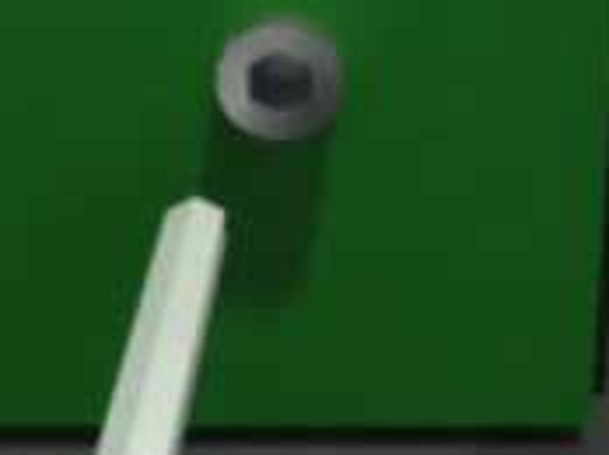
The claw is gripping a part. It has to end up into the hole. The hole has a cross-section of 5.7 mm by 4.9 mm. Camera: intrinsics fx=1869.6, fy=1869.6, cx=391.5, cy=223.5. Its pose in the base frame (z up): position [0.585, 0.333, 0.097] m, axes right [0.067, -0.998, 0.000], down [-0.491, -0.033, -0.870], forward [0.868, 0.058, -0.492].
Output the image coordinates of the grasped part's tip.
[196, 224]
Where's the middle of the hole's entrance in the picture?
[279, 83]
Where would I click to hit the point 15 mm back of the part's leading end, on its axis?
[170, 327]
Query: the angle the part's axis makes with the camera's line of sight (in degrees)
28.9°
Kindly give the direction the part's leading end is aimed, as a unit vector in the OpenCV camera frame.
[0.03, -0.47, 0.88]
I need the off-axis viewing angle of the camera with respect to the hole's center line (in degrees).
25.4°
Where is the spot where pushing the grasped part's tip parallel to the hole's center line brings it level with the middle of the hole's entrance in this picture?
[204, 183]
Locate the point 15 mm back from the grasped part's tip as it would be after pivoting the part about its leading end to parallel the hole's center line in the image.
[176, 332]
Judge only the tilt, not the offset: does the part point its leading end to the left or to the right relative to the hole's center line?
right
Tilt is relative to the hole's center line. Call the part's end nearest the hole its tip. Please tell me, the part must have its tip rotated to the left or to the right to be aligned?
To the left.
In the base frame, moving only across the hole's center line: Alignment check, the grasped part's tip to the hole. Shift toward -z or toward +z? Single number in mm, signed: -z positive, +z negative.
-8.6
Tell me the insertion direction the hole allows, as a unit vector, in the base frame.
[1.00, 0.07, 0.00]
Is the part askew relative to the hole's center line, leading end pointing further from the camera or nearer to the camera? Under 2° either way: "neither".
neither
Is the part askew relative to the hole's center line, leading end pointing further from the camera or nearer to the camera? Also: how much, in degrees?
further, 1.3°
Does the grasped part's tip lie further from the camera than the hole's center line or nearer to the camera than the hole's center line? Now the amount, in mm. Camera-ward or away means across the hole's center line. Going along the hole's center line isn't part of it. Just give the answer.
further, 9.6 mm
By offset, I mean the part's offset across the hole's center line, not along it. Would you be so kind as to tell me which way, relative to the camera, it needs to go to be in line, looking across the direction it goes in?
Toward the camera
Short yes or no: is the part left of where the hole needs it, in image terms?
Yes
